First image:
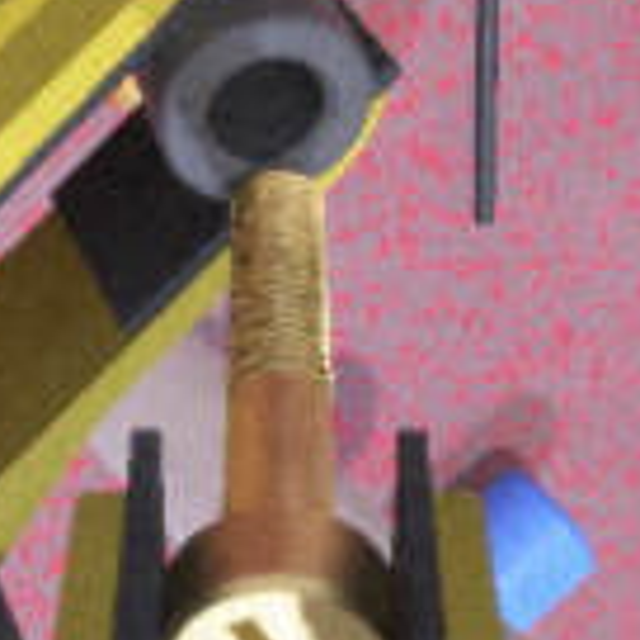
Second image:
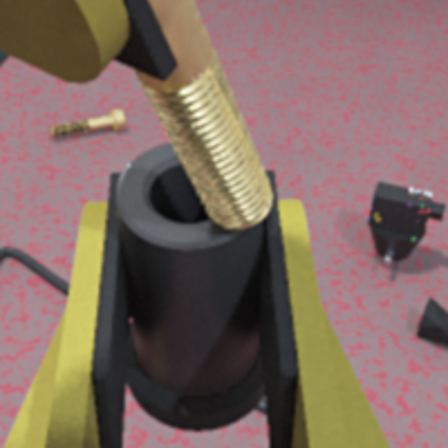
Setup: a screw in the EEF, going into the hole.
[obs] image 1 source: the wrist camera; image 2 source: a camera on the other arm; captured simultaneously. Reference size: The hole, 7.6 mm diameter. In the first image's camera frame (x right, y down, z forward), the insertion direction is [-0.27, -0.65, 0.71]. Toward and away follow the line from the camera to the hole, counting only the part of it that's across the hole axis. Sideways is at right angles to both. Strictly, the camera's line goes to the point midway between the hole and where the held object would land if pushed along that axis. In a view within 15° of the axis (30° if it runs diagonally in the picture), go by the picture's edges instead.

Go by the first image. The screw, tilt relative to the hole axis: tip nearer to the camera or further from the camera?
Further

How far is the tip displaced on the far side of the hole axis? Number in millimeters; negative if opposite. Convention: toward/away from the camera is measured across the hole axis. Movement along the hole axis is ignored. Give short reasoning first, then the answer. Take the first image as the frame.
The first image: tip at (278, 209), hole at (269, 116)
The second image: tip at (240, 201), hole at (189, 188)
Let g be the gap along the axis, d the offset away from the first image's camera, and s the offset to the right in the first image
s ≈ -1.9 mm
In the first image it looks 5.4 mm out along the axis: 0.63 g + 0.77 d + 0.01 s = 5.4
In the second image it looks -1.4 mm out along the axis: 0.68 g - 0.25 d + 0.69 s = -1.4
Solving: g = 1.9 mm, d = 5.5 mm
Final answer: 5.5
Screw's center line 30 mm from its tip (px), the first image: (278, 541)
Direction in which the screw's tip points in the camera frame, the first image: [0.02, -0.61, 0.79]
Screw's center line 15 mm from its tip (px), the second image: (193, 99)
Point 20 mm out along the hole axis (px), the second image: (180, 13)
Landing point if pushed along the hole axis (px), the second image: (240, 216)
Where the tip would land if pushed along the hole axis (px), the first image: (269, 189)
